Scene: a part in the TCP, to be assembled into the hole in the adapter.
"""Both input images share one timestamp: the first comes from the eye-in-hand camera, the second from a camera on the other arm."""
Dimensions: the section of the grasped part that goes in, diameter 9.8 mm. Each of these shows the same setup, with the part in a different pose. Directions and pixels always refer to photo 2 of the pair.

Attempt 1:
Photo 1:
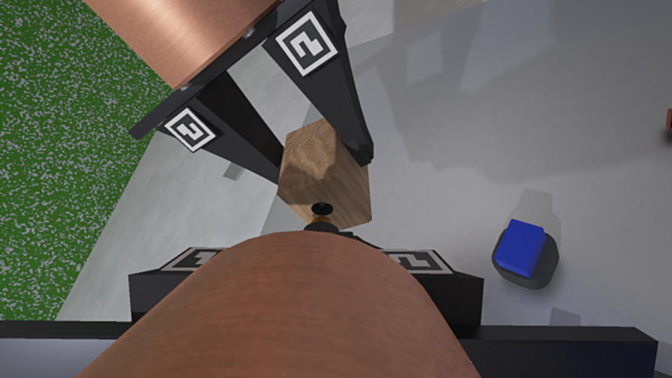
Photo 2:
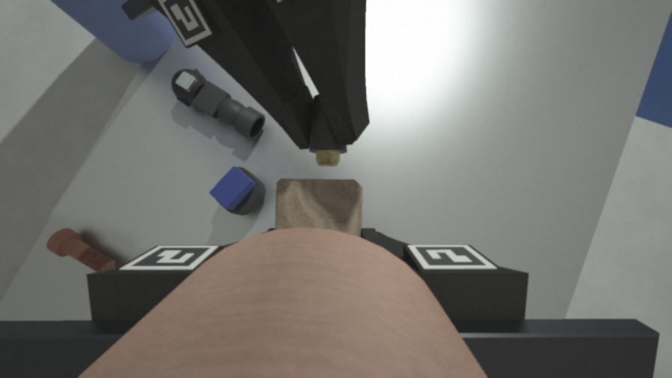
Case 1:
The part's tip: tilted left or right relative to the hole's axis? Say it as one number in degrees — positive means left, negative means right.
0

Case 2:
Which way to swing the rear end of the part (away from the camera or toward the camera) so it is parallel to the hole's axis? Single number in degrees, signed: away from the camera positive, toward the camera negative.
0

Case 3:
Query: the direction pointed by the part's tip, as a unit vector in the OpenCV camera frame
[-0.02, 1.00, -0.03]

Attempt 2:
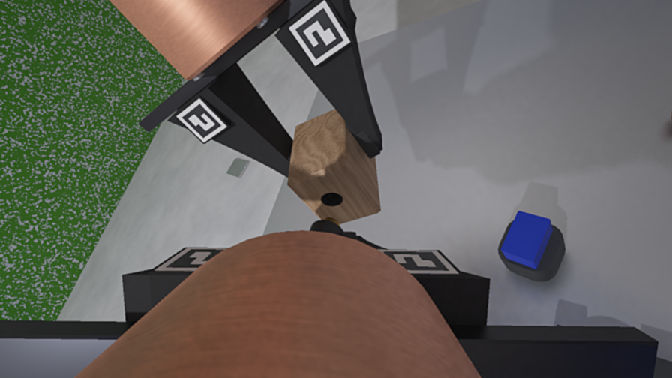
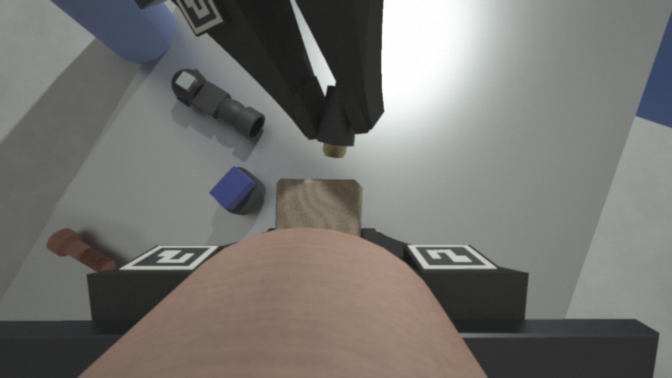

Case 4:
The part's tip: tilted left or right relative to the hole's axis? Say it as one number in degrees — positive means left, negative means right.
7

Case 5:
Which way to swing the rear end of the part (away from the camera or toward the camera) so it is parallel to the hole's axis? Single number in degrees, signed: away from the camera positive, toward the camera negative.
17

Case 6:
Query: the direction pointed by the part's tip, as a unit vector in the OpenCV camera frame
[-0.14, 0.96, 0.25]

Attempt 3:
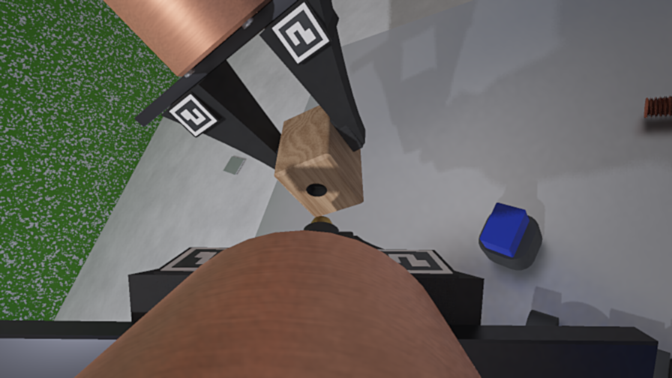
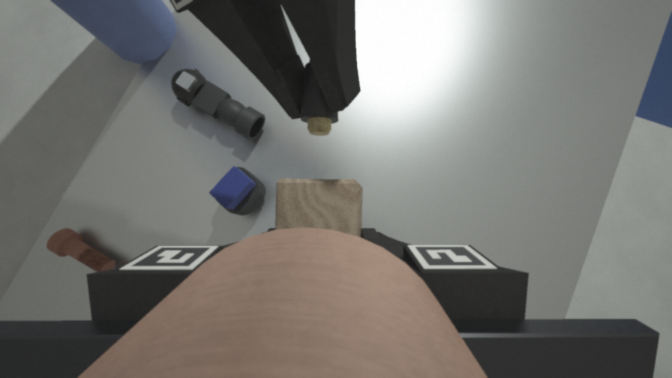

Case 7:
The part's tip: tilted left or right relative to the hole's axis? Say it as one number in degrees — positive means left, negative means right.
0

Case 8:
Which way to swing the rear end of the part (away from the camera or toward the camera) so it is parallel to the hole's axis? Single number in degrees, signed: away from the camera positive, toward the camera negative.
0

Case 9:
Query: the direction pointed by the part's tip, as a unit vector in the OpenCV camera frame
[-0.02, 1.00, -0.03]

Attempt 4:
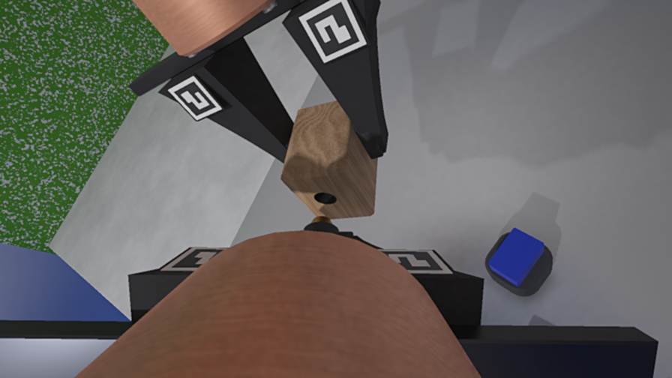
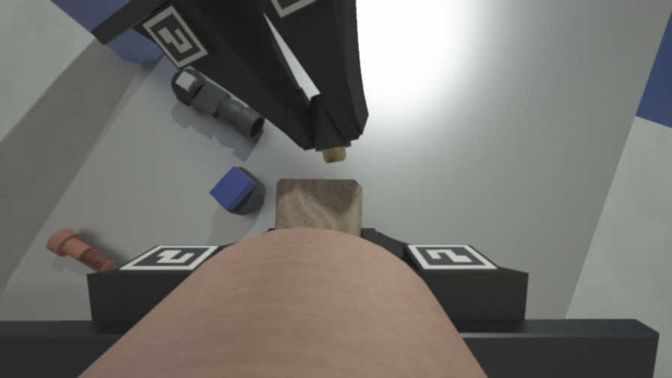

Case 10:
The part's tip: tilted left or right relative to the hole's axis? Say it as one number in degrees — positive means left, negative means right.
-10

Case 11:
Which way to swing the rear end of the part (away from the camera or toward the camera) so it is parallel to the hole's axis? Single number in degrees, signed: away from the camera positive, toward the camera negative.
4

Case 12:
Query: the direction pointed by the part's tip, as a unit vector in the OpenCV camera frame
[0.16, 0.99, 0.05]

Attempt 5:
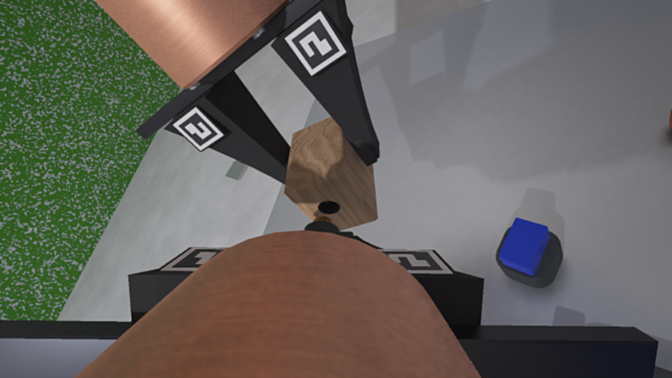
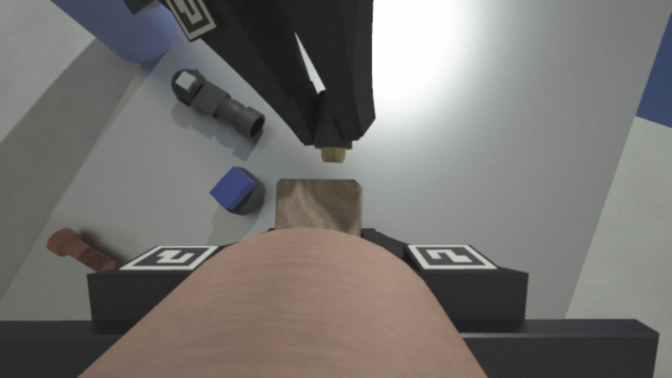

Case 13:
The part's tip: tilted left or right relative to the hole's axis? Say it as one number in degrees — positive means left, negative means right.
0

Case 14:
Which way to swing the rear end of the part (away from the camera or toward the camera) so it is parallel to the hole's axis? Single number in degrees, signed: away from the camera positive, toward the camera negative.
4

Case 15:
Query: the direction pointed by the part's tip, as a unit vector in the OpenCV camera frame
[-0.03, 1.00, 0.04]

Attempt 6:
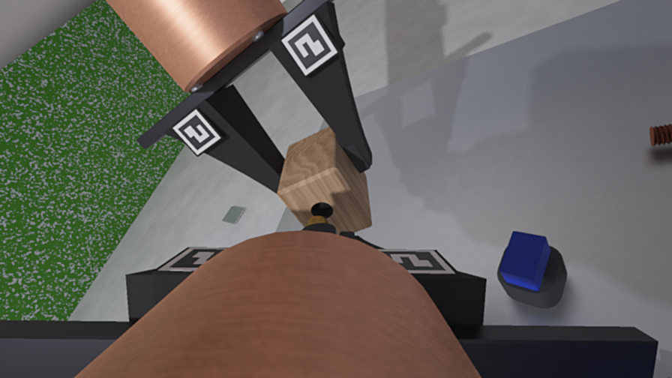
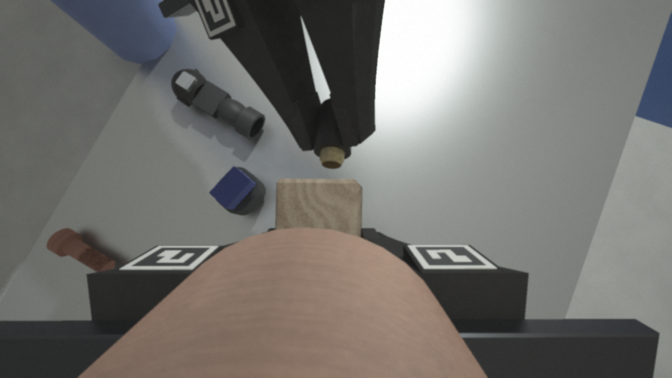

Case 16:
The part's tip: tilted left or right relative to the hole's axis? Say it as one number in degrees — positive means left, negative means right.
3

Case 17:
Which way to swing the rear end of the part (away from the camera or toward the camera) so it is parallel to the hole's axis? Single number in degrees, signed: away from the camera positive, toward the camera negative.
-18

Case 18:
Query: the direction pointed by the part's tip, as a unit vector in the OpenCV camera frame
[-0.07, 0.94, -0.35]
